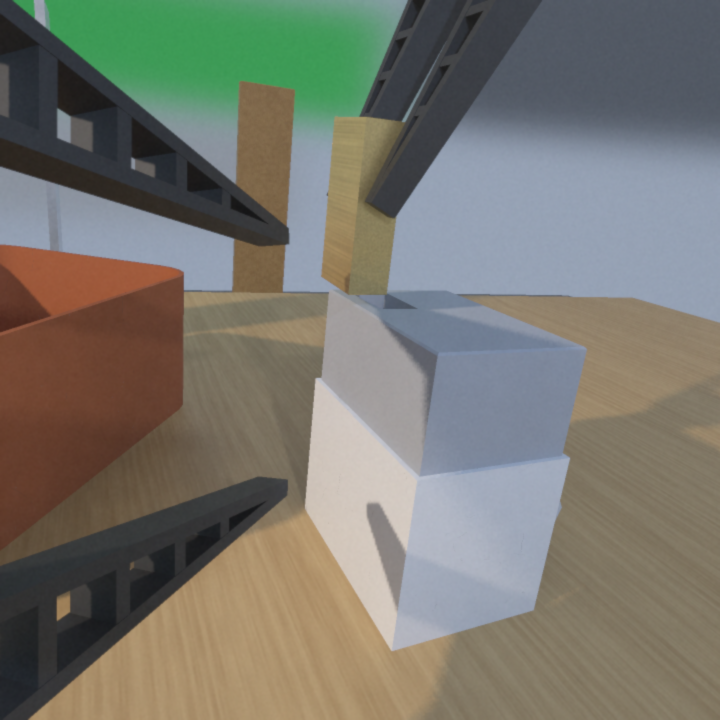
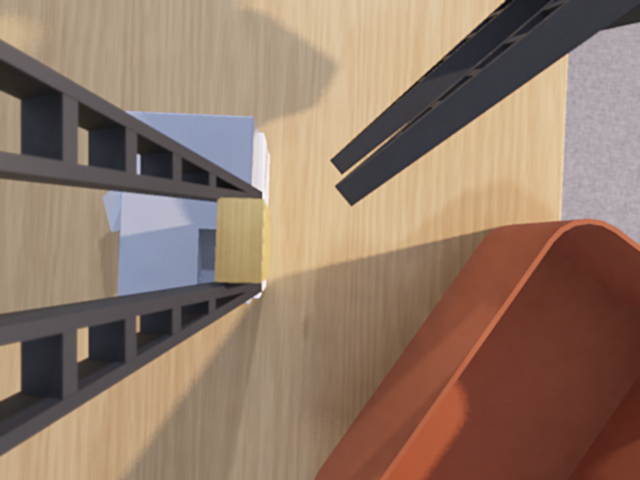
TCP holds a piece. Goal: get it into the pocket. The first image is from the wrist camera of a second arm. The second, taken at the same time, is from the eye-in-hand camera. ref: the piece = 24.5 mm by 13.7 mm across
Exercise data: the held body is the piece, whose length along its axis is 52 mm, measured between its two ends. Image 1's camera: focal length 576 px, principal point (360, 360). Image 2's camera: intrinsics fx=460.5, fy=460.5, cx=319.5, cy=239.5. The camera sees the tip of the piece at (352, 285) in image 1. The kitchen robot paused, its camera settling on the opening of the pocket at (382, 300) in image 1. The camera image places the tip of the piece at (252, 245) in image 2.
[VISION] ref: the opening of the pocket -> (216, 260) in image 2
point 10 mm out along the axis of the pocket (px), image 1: (385, 272)
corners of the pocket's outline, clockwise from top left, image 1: (349, 292), (385, 292), (418, 308), (379, 309)
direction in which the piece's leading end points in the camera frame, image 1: [-0.11, 0.93, 0.34]
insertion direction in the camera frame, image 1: [-0.10, 0.95, 0.31]
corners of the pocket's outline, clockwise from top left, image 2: (198, 228), (235, 229), (233, 291), (196, 290)
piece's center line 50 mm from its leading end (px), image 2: (240, 240)
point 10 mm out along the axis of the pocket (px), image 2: (211, 261)
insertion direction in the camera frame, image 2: [-0.06, 0.00, 1.00]
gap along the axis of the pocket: 6.6 mm
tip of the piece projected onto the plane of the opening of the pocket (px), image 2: (254, 245)
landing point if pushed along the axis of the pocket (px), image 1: (350, 304)
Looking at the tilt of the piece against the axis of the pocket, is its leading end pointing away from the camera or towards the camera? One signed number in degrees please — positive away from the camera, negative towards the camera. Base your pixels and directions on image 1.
2.1
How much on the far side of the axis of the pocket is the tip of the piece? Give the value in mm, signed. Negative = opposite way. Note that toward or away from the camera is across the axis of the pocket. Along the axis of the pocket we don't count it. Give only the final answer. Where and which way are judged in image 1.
-12.9
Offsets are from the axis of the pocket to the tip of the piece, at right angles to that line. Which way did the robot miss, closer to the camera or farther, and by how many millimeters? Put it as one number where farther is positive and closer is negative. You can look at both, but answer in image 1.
-12.9 mm
